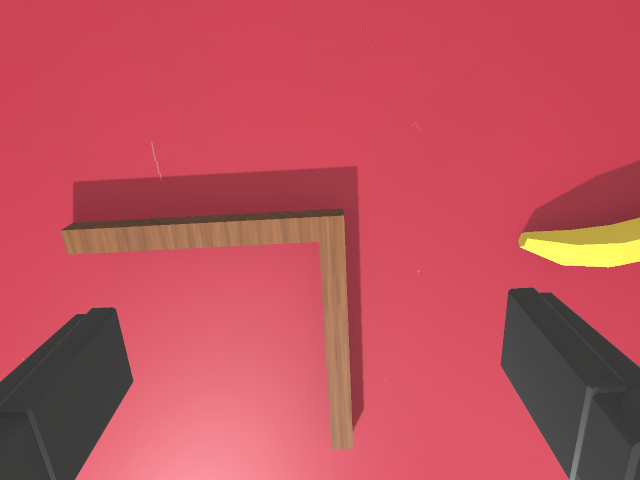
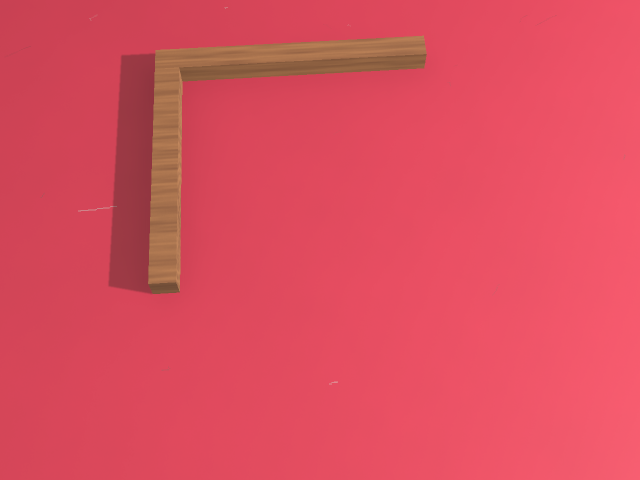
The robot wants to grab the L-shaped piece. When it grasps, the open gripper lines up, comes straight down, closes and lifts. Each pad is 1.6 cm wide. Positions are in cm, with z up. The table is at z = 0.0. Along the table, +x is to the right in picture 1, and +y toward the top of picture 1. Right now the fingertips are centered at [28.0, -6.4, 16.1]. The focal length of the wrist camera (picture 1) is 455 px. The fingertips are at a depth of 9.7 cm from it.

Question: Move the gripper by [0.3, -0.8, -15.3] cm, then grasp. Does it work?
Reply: No.
